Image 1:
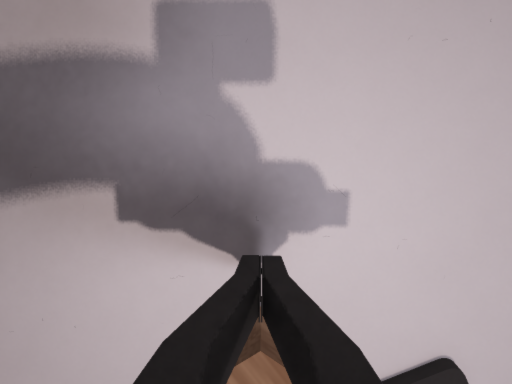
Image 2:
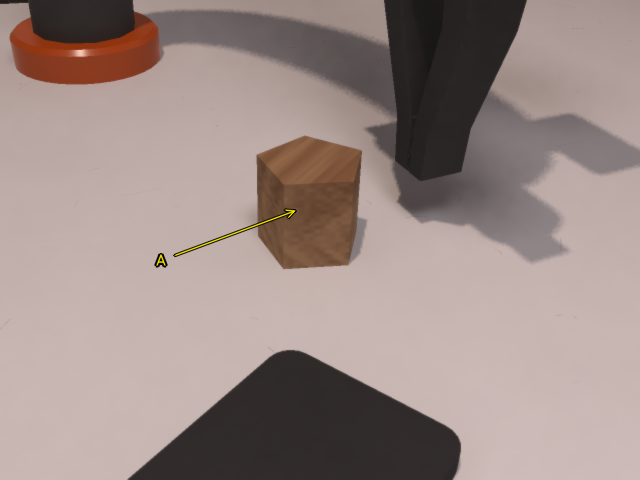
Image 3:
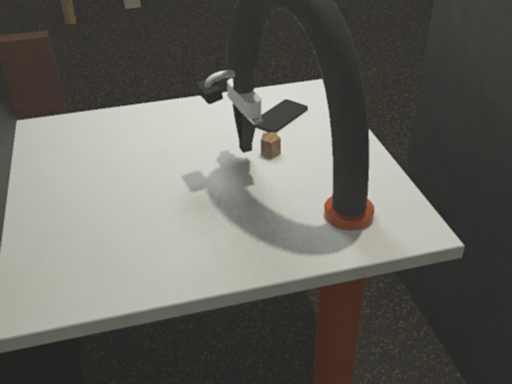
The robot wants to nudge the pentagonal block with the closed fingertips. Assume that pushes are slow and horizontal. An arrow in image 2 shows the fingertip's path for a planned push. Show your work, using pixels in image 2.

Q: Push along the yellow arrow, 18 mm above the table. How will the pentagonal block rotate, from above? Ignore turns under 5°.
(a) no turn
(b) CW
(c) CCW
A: Center of mass: [311, 202]
Path: [175, 255] to [294, 211]
The line of the push goes through the center of mass.
That leaves almost no lever to turn it.
Answer: a
